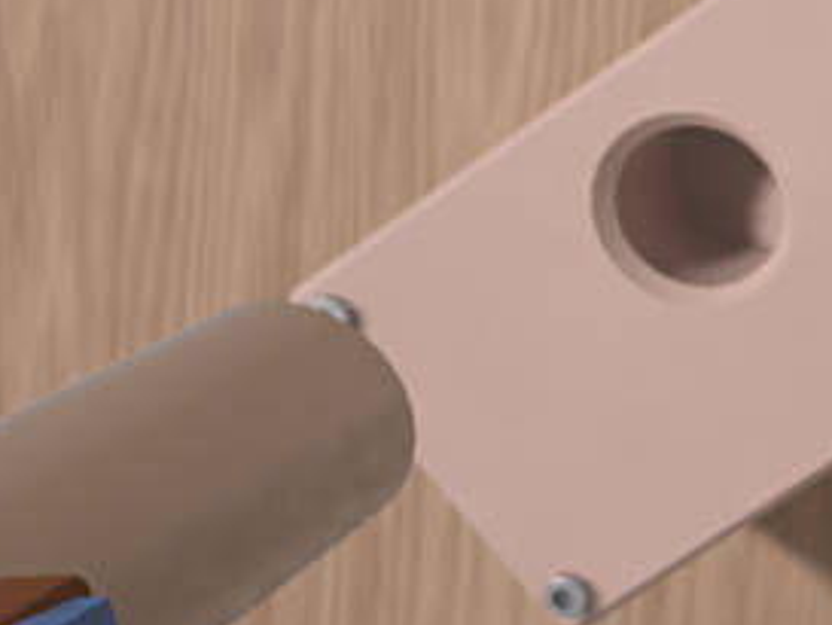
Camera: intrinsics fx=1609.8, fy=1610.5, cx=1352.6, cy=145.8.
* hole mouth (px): (692, 211)
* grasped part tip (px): (289, 419)
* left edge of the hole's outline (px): (607, 211)
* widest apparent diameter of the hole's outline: 176 px
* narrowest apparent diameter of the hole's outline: 157 px
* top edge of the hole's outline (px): (684, 128)
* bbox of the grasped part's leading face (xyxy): [164, 300, 415, 534]
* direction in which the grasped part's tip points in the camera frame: [0.01, -0.23, 0.97]
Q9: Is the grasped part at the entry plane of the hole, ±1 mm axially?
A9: no
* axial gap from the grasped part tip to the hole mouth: 73 mm
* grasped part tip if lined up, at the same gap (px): (314, 465)
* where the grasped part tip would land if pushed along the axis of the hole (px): (678, 181)
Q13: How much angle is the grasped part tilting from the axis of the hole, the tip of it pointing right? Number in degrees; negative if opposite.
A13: 0
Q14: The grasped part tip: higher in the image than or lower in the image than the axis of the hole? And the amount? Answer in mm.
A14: higher, 4 mm
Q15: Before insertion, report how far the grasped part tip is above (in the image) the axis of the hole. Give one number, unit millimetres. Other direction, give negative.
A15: 4
